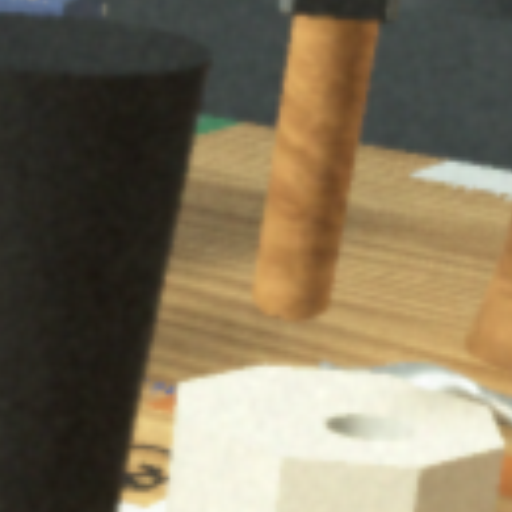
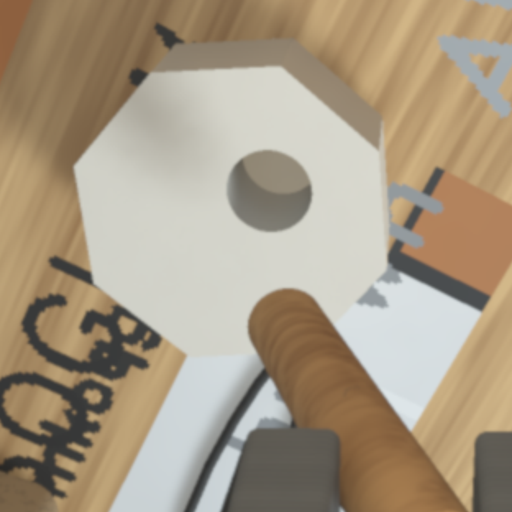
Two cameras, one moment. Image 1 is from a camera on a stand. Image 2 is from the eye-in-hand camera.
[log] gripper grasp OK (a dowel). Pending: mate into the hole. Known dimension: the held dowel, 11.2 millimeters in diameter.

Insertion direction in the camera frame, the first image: [-0.05, 0.93, 0.37]
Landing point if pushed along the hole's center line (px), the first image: (275, 426)
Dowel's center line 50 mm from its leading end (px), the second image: (387, 485)
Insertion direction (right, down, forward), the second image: [-0.01, -0.41, 0.91]
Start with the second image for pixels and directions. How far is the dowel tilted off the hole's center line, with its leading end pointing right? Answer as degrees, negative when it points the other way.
-17
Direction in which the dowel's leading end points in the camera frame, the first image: [-0.03, 0.76, 0.65]
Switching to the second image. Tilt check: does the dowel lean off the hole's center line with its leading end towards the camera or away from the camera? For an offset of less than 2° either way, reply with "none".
Away
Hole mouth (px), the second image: (269, 191)
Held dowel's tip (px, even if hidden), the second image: (284, 322)
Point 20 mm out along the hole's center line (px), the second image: (253, 236)
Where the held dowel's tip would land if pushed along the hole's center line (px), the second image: (295, 274)
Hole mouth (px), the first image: (369, 427)
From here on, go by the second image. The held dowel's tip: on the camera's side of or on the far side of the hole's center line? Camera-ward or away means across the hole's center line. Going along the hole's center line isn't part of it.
Far side
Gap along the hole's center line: 18.7 mm
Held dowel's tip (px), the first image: (290, 302)
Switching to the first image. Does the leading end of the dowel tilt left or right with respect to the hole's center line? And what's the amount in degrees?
Left, 3°
